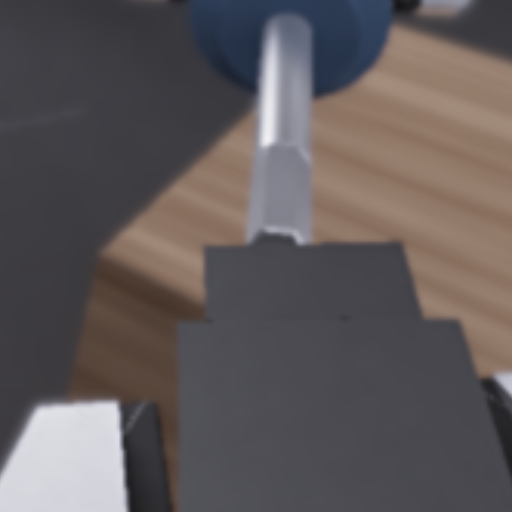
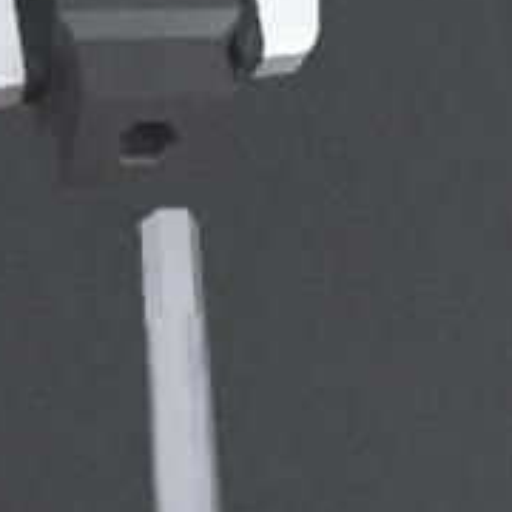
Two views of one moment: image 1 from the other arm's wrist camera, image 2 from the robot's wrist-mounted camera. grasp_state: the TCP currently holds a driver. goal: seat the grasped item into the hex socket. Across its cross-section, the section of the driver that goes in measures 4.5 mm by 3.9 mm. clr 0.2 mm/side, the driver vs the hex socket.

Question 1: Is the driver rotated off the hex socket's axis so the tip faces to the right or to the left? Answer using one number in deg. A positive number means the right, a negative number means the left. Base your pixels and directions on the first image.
-7
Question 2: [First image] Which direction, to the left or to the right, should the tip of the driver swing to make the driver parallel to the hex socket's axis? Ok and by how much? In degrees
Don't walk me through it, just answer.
Right, 7°
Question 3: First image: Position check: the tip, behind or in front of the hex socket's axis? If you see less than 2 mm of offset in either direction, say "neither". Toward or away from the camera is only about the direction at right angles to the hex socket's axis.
neither
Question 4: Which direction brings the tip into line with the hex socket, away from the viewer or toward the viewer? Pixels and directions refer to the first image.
Toward
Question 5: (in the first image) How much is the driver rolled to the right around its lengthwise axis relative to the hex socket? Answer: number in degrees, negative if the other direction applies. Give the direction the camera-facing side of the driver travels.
5
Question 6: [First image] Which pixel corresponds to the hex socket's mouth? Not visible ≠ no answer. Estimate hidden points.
x=303, y=313
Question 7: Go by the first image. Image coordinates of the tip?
x=277, y=251
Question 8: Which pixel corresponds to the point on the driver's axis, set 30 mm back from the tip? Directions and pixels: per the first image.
x=287, y=35
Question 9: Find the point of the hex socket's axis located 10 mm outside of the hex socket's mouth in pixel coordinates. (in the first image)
x=288, y=211
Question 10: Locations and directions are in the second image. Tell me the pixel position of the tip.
x=169, y=221
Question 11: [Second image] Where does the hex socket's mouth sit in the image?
x=145, y=143
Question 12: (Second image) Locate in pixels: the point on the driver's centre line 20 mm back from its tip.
x=183, y=448
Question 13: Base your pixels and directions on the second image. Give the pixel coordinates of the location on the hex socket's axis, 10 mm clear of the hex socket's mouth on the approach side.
x=165, y=242
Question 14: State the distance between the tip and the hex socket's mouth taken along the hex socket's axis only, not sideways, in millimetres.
7.1 mm
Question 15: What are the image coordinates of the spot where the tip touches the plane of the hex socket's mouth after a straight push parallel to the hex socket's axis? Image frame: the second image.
x=154, y=153
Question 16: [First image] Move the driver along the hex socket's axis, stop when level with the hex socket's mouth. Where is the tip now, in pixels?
x=287, y=327
